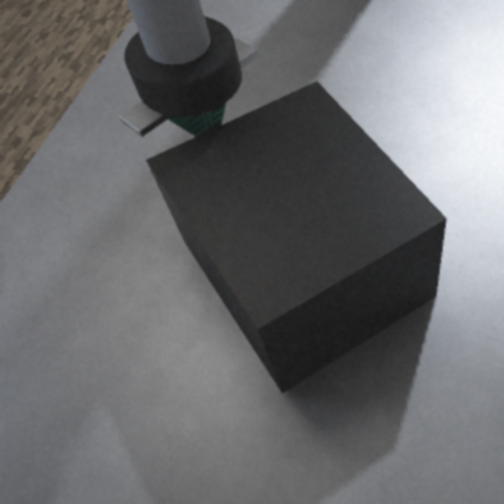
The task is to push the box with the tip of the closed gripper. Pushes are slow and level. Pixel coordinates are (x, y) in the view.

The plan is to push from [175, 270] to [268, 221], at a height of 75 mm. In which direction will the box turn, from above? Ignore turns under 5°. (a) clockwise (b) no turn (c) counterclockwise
b
